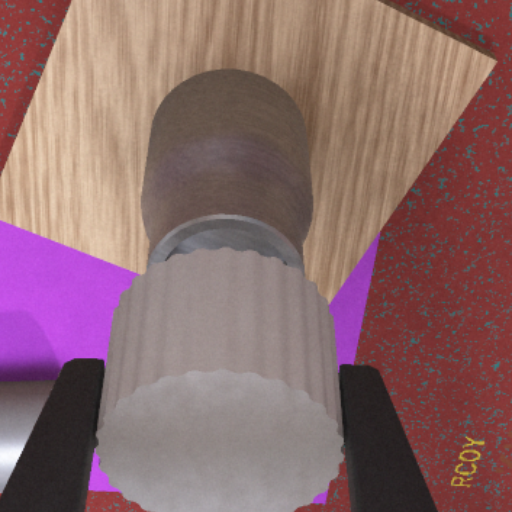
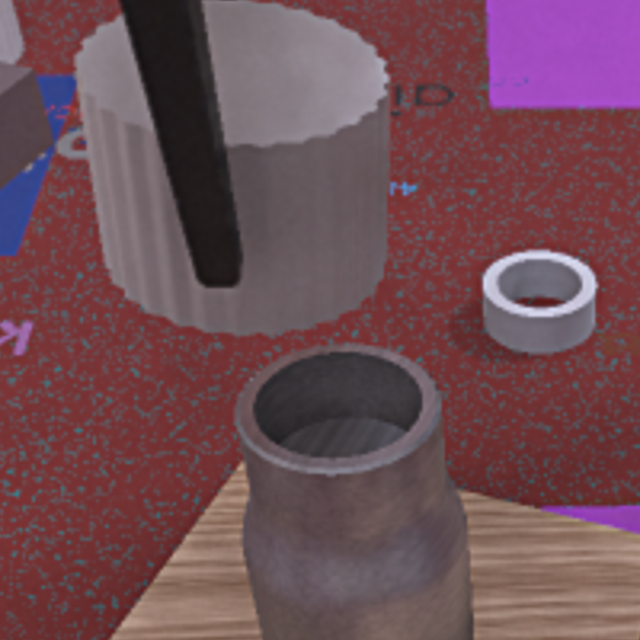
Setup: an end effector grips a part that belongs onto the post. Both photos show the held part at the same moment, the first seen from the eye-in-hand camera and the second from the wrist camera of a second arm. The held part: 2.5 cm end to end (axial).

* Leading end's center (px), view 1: (223, 332)
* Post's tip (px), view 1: (225, 283)
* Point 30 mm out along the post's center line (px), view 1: (223, 390)
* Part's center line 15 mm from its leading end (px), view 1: (221, 400)
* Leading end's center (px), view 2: (248, 253)
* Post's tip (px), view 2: (338, 403)
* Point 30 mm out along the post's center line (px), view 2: (314, 222)
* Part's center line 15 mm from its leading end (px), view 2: (241, 148)
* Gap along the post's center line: 26 mm
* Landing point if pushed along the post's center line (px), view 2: (275, 407)
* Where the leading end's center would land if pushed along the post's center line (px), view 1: (225, 243)
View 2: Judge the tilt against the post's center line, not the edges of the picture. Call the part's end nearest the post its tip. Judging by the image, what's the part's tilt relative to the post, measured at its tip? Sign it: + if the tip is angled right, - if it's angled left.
-5°
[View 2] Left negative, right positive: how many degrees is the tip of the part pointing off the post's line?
-5°
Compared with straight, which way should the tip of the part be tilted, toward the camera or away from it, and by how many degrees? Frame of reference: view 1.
Away from the camera, 5°
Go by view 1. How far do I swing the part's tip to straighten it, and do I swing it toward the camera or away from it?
5°, away from the camera
